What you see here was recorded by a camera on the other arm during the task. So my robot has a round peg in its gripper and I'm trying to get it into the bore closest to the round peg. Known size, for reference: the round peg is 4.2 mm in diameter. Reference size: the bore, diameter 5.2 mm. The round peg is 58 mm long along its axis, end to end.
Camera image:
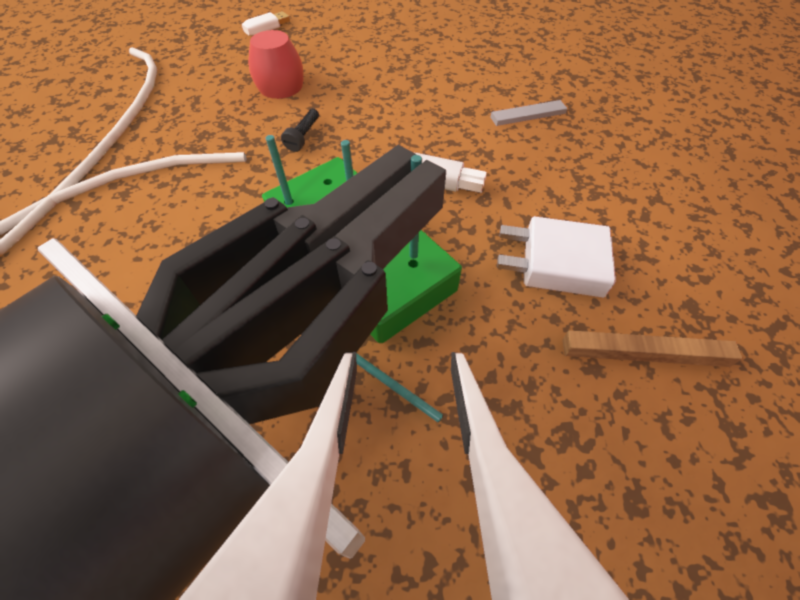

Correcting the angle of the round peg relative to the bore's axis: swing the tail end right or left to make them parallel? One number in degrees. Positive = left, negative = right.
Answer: -0.1
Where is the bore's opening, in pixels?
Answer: [413, 263]
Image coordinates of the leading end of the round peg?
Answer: [413, 255]
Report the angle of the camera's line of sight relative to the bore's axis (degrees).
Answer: 38.5°
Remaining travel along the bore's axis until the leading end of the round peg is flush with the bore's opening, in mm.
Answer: 5.9 mm
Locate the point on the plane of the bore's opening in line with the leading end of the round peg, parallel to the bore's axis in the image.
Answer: [413, 263]
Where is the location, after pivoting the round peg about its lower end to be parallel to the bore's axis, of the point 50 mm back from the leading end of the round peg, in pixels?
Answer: [416, 173]
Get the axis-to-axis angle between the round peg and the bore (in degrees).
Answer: 0.1°
